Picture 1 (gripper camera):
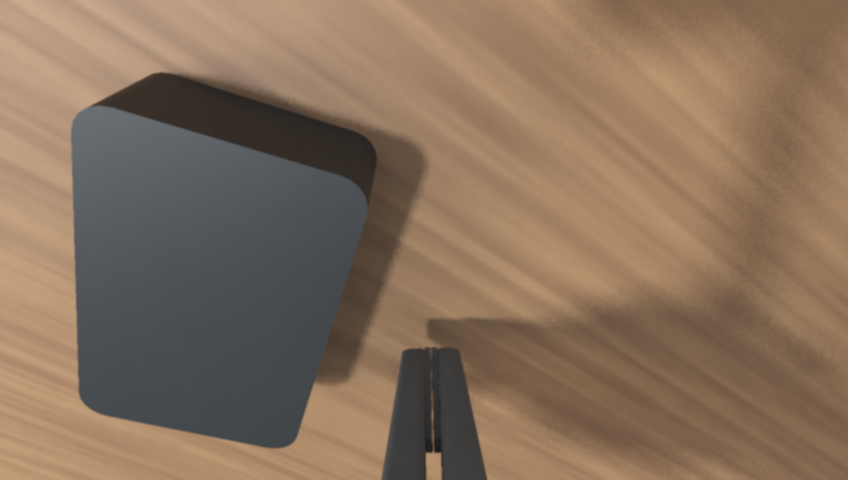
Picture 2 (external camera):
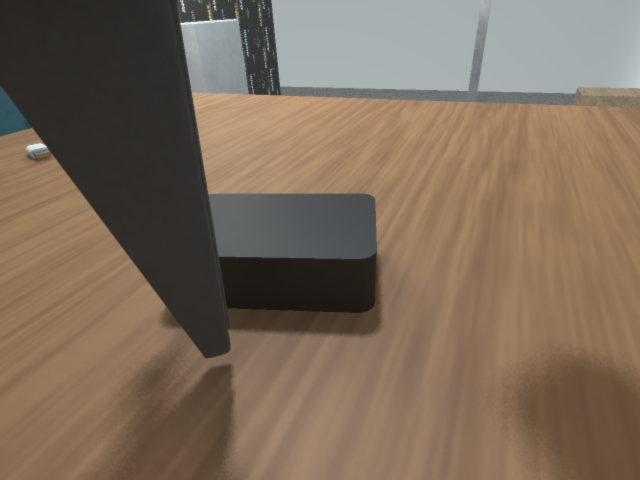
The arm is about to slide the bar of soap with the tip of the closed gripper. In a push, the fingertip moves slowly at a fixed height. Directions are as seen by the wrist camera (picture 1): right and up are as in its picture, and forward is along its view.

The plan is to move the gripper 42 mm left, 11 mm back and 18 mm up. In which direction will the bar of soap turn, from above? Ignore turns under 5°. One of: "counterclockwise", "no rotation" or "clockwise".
no rotation
